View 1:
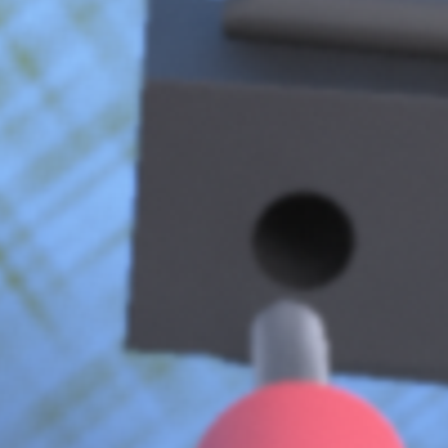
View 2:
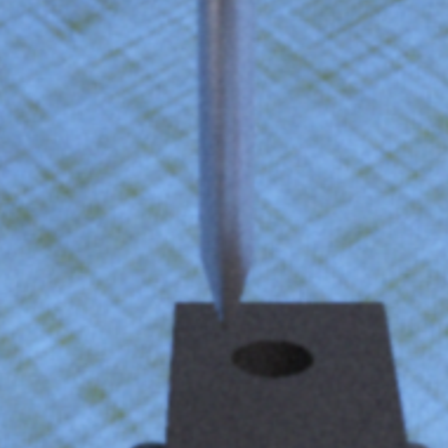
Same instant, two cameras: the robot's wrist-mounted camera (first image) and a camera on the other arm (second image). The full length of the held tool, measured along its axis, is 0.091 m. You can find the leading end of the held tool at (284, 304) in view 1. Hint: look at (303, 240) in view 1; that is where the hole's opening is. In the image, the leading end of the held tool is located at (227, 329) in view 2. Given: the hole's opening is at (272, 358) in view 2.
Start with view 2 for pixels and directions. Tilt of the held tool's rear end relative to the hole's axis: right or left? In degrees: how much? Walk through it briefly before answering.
Tip at (227, 329)
20 mm back along its center line: (226, 107)
If it were straight, that would be at (226, 107)
The difference has a component of 0.0 px left
At about 12.39 px/mm, that's 0.0 / 12.39 = 0.0 mm
Its rear end leans asin(0.0 / 20) = 0° that way
=> 0°
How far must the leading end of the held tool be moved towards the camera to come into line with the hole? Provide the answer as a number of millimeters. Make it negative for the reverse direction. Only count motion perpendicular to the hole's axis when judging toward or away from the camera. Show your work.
View 2: tip at (227, 329), hole at (272, 358)
View 1: tip at (284, 304), hole at (303, 240)
Let g be the gap along the axis, d the offset away from view 2's camera, and s the offset to the right in view 2
s ≈ -3.9 mm
In view 2 it looks 2.4 mm out along the axis: 0.89 g + 0.46 d + 0.01 s = 2.4
In view 1 it looks -1.7 mm across the axis (right is positive): -0.98 d + 0.18 s = -1.7
Solving: g = 2.2 mm, d = 1.0 mm
=> 1.0
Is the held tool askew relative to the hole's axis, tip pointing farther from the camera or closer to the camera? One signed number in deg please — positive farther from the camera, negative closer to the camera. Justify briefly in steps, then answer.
If it were straight, the held tool would be seen about 64° from end-on
It's seen about 64° from end-on
Its rear end leans 64 - 64 = 0°
=> 0
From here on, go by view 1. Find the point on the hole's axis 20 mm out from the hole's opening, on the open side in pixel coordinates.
(312, 332)
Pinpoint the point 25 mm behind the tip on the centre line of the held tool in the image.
(294, 429)
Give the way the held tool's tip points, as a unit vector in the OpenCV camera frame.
[-0.04, -0.33, 0.94]
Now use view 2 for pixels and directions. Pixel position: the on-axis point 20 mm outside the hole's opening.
(274, 138)
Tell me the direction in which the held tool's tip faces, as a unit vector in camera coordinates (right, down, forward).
[0.00, 0.90, 0.44]
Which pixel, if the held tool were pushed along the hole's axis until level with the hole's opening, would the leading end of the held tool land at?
(227, 353)
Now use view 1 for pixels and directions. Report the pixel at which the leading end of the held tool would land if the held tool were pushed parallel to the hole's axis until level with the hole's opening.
(283, 294)
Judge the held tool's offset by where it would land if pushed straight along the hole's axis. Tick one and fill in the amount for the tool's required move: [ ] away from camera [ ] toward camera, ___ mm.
Toward camera, 3.7 mm
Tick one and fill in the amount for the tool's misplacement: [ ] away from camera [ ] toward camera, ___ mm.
Away from camera, 3.7 mm
